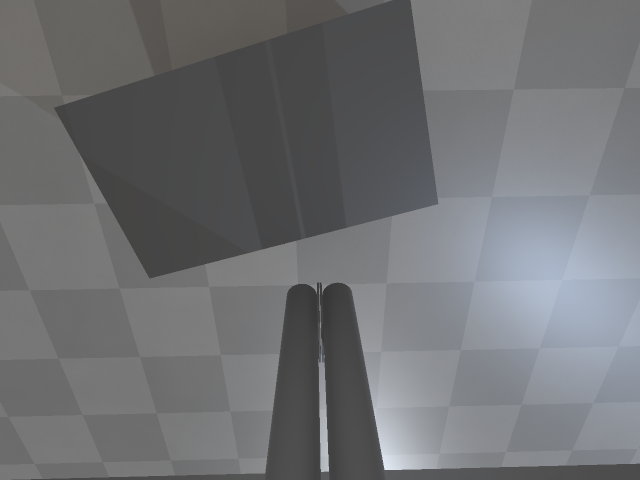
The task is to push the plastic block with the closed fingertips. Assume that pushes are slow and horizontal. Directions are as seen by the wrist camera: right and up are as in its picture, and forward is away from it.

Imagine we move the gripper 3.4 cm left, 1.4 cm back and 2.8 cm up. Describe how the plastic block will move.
It slides, and turns clockwise by about 25° (seen from above).
